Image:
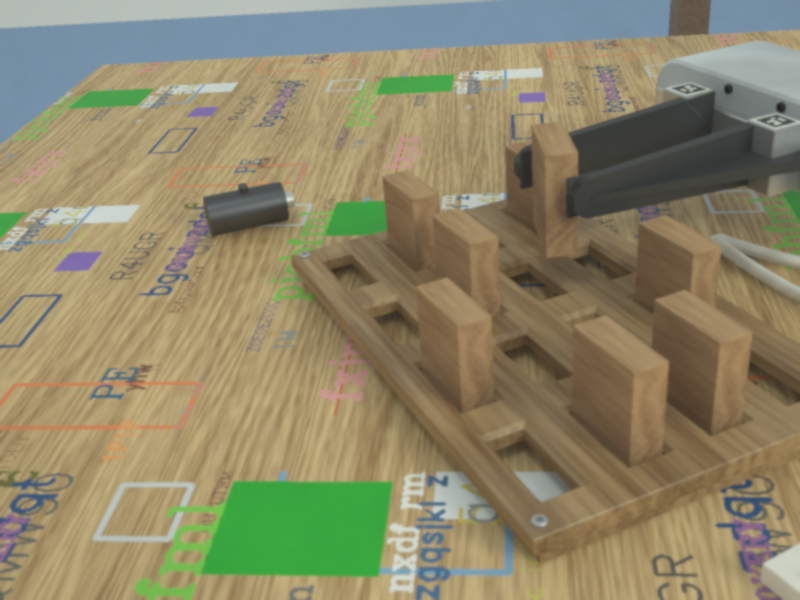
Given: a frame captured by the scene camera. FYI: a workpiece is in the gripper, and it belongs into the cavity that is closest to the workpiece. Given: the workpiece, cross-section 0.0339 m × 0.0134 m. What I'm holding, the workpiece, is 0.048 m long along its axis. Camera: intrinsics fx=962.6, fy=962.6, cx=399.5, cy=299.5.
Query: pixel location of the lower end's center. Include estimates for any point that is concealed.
(554, 238)

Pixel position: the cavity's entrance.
(534, 278)

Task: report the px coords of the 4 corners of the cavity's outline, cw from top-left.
(499, 266), (528, 258), (570, 289), (540, 299)

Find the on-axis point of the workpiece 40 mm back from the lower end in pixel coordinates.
(553, 155)

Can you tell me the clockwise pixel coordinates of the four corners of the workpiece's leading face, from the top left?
(533, 222), (562, 219), (577, 255), (546, 258)

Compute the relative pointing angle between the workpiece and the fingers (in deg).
92 degrees

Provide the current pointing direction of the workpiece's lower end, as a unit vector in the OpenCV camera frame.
[0.09, 0.85, 0.53]

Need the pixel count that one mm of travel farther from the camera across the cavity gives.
1.1

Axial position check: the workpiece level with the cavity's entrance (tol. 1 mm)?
no

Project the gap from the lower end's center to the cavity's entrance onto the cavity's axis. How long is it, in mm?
16.0 mm

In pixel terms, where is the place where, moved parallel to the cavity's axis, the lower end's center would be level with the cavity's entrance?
(554, 269)

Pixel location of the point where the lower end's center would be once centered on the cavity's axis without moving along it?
(534, 246)

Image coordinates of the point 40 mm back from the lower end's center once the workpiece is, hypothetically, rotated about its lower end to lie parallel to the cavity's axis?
(554, 154)

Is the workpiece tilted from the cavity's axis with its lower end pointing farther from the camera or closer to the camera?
farther

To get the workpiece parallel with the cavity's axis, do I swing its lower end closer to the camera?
yes

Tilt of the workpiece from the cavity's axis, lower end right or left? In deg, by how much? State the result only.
right, 1 degree

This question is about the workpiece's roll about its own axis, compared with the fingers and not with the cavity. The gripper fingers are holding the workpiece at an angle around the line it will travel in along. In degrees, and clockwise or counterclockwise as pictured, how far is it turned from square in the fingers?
22 degrees, clockwise

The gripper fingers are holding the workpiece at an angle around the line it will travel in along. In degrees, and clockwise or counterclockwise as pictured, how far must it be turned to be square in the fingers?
22 degrees, counterclockwise

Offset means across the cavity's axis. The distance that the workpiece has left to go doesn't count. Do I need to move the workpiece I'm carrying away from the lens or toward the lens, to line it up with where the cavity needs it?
I need to move it toward the lens.

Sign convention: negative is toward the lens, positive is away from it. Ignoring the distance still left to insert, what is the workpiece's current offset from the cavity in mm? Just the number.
7.7

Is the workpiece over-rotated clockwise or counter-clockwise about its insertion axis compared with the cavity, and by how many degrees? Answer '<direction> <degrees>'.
clockwise 22

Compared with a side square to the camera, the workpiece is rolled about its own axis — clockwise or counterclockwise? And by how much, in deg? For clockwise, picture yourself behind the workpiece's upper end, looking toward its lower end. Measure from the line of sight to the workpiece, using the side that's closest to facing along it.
counterclockwise, 10 degrees
